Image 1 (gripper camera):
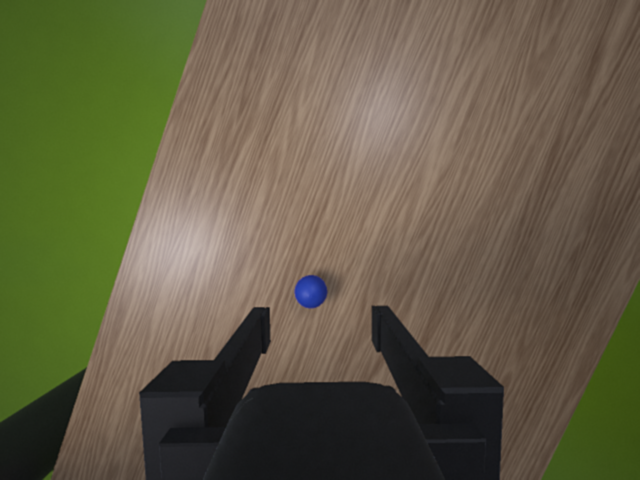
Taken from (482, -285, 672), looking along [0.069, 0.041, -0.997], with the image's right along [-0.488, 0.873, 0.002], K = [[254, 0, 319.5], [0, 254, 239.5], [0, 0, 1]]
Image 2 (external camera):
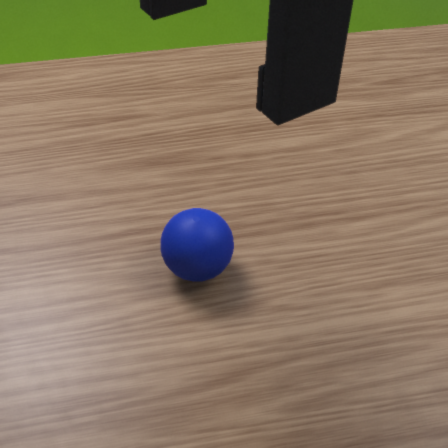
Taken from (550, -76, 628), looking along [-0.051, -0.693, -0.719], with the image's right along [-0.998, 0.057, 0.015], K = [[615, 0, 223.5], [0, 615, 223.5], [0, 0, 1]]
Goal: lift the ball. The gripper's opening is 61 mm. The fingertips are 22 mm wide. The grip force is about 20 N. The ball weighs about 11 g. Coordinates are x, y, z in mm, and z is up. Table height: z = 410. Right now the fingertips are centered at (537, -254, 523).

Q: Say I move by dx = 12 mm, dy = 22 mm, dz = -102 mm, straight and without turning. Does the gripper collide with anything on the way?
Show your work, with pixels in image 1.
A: Path of the gripper's tip: (320, 323) to (333, 303)
Height above the table: 113 mm to 11 mm
After 89 mm, a finger hits the ball at (298, 294).
Answer: Yes.

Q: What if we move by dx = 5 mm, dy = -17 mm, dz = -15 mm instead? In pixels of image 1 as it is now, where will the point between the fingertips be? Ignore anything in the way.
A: (294, 309)

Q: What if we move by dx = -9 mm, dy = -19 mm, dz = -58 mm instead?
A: (305, 275)

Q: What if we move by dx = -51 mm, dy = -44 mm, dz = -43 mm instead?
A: (303, 214)

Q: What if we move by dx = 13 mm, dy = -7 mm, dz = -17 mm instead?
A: (302, 324)

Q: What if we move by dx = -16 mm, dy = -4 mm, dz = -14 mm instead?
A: (327, 291)

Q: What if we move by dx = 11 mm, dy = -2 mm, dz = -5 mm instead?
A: (310, 333)

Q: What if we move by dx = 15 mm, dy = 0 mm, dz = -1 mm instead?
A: (308, 344)

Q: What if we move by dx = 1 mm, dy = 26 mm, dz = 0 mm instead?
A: (357, 344)
